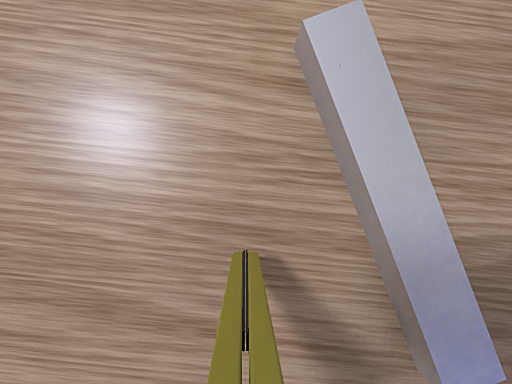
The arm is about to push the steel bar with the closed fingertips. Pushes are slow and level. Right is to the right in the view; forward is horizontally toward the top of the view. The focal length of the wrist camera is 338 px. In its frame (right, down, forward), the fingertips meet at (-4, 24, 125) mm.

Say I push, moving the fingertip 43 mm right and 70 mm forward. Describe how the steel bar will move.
It slides, and turns clockwise by about 15° (seen from above).

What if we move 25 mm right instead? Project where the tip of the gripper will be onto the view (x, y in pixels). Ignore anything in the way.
(312, 257)

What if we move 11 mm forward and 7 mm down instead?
(245, 225)
